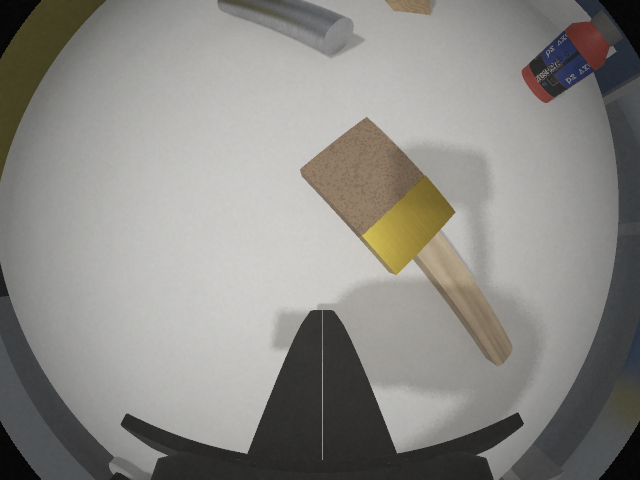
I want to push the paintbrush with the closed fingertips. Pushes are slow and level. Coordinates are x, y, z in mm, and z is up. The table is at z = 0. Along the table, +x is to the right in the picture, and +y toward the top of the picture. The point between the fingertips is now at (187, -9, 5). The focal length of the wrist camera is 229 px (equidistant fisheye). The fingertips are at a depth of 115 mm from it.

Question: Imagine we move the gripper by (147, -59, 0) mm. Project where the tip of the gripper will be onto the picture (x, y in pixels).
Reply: (513, 365)

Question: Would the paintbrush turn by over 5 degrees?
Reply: No

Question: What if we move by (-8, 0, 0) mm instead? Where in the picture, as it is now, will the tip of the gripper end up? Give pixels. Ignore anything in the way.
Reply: (307, 312)

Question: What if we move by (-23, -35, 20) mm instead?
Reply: (275, 387)

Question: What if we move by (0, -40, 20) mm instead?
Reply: (322, 397)
